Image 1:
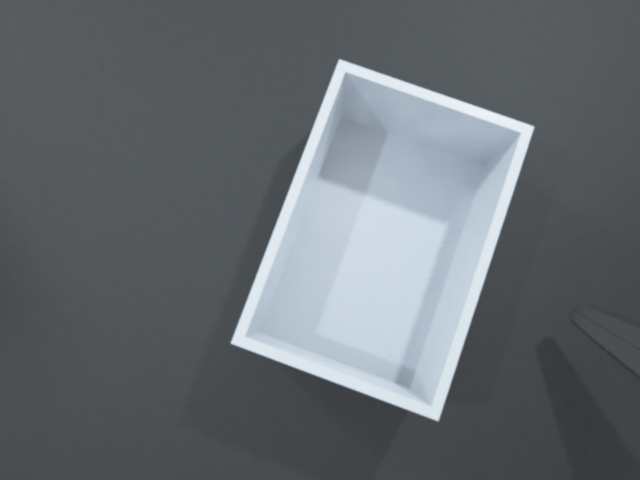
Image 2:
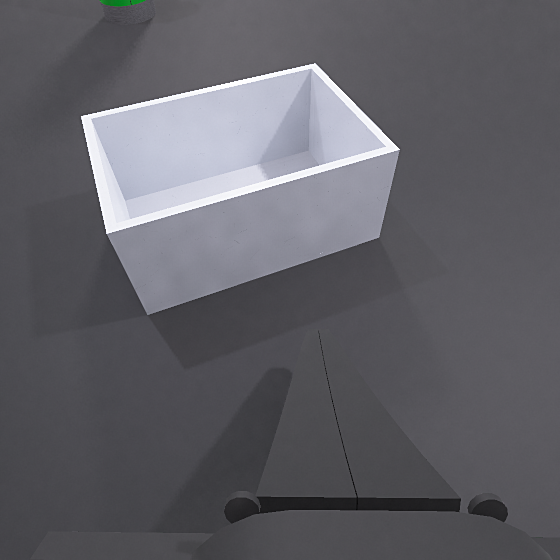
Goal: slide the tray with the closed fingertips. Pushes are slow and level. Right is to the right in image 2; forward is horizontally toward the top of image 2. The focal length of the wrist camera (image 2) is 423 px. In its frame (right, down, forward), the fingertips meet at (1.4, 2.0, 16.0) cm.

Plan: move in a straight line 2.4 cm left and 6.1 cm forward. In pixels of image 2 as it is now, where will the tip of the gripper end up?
(258, 220)

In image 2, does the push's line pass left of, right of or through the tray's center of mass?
Through it

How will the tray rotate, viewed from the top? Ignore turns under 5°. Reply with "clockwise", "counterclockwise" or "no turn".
no turn

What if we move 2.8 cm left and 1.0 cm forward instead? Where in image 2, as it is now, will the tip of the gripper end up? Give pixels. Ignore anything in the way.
(246, 311)
